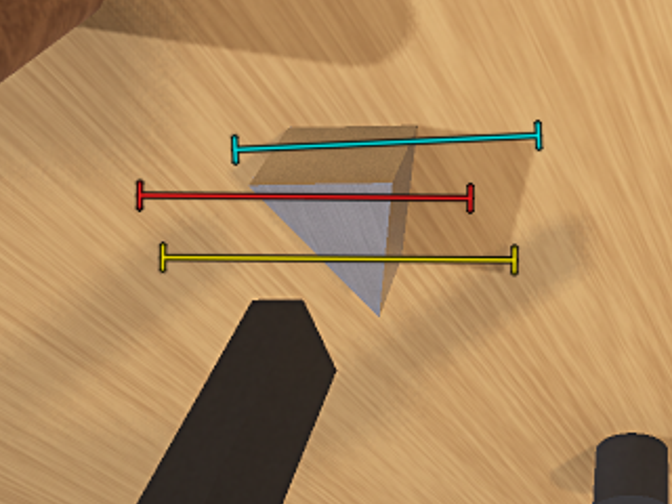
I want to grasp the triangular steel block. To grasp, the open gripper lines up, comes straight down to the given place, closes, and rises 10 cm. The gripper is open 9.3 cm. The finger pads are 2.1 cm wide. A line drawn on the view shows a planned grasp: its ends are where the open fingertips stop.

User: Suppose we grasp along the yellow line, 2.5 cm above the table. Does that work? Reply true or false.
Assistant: false
